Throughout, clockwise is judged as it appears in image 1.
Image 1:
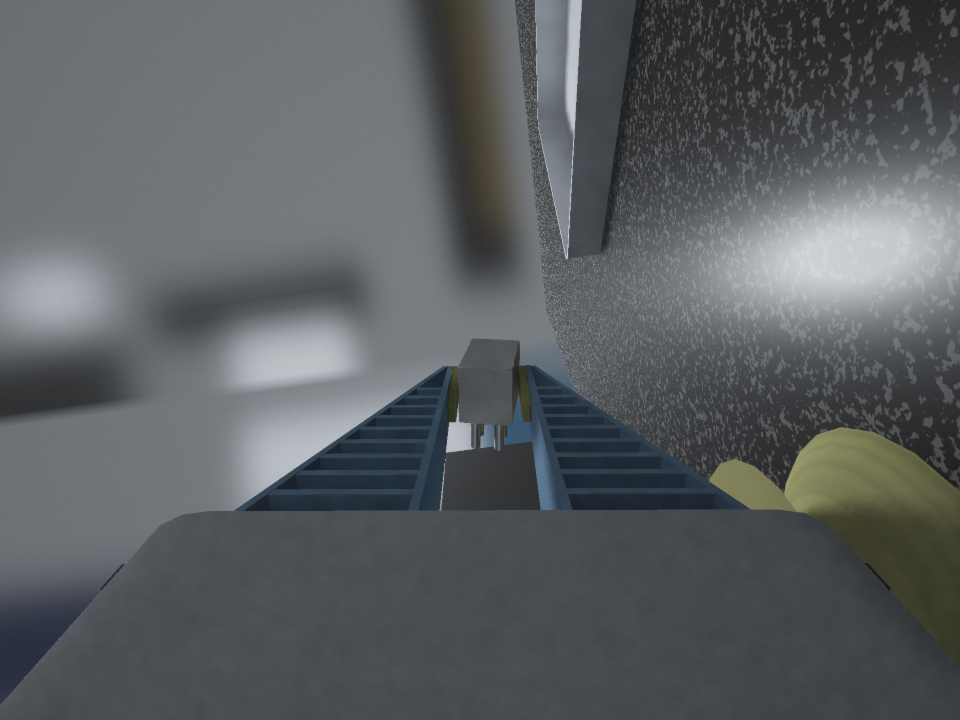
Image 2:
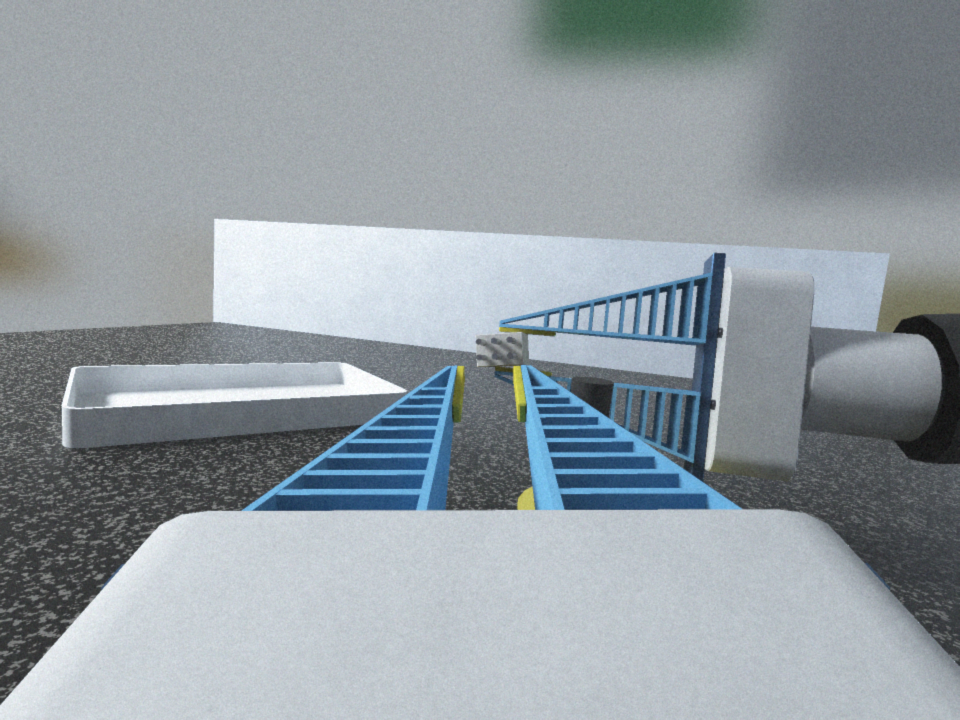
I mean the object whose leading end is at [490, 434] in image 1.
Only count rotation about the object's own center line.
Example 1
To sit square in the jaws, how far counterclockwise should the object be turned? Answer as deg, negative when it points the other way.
+8

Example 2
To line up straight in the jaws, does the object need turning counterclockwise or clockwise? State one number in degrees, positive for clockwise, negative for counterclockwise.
-8
